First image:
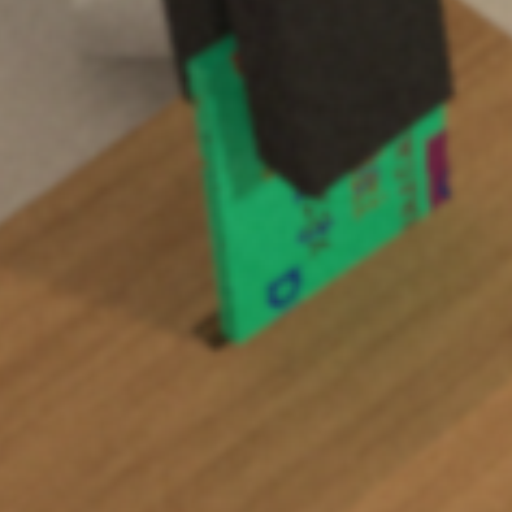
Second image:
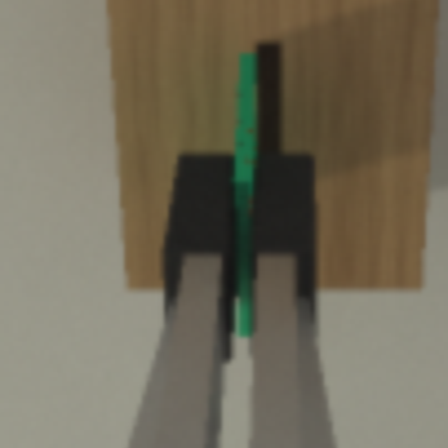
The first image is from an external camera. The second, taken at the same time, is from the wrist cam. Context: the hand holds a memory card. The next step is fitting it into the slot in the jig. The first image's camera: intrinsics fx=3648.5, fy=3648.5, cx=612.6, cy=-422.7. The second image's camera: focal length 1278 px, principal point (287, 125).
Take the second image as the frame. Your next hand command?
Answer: Swing the memory card's back end 3.8 deg toward the viewer, pivoting on its leading end. Move the memory card 2.9 mm to the right. Then slide it straight in.

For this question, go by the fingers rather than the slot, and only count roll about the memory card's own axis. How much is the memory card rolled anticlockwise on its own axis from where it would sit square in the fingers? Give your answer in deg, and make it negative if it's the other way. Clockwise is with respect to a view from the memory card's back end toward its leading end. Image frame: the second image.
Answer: 0.0
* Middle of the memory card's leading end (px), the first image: (338, 265)
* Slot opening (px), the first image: (316, 255)
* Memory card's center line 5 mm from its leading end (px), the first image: (335, 225)
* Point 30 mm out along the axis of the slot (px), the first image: (274, 17)
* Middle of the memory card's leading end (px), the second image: (248, 127)
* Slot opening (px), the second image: (268, 123)
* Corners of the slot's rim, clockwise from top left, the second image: (255, 41), (280, 41), (281, 199), (257, 199)
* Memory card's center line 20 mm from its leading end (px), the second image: (246, 206)
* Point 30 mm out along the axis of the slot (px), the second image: (265, 233)
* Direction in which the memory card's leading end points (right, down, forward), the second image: [-0.01, -0.51, 0.86]
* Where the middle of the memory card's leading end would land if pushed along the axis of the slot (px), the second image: (248, 124)
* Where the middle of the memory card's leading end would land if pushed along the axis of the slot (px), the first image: (340, 272)
